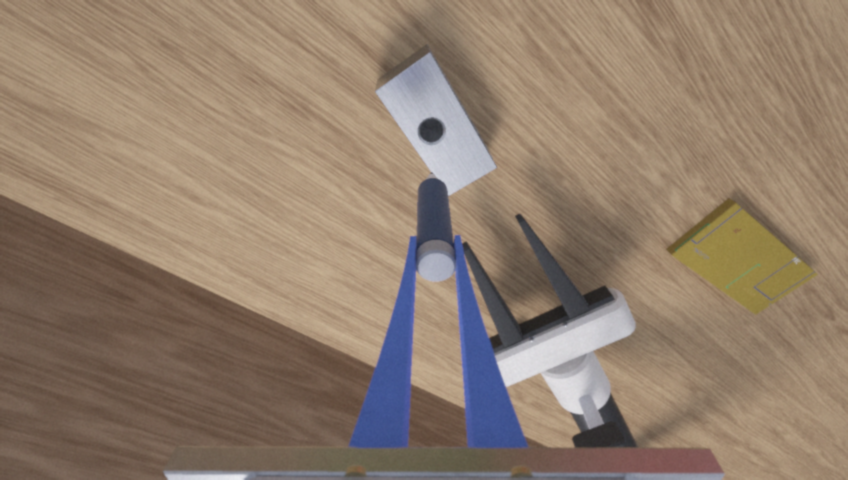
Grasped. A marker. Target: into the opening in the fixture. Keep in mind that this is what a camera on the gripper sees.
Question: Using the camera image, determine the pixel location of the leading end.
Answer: [431, 173]

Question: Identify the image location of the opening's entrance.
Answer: [431, 131]

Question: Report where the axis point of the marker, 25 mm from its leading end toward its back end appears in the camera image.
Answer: [432, 193]

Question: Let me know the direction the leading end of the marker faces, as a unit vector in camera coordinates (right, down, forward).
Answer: [0.00, -0.57, 0.83]

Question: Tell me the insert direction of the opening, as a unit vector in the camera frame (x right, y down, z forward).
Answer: [-0.05, -0.57, 0.82]

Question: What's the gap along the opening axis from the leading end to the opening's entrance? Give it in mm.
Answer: 71 mm

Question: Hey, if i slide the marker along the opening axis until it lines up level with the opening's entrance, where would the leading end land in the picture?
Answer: [425, 131]

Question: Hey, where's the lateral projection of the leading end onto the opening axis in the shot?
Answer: [439, 173]

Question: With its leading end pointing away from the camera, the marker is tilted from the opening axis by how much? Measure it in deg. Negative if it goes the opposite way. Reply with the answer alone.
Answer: +1

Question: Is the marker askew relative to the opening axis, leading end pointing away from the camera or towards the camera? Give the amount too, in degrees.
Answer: 1 degree away

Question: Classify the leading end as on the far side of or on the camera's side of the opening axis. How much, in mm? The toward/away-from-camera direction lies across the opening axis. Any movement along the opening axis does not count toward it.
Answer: 1 mm to the camera's side

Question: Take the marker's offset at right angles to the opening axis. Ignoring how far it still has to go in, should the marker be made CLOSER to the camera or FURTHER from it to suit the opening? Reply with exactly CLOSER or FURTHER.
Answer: FURTHER

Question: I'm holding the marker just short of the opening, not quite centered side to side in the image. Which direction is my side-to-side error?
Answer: Leftward.

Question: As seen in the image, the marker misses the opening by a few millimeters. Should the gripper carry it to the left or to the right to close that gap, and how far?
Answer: To the right, 4 mm

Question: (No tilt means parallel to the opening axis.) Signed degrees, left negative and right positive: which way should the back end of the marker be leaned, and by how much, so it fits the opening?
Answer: +2°

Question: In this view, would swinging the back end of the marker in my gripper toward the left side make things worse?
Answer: Yes
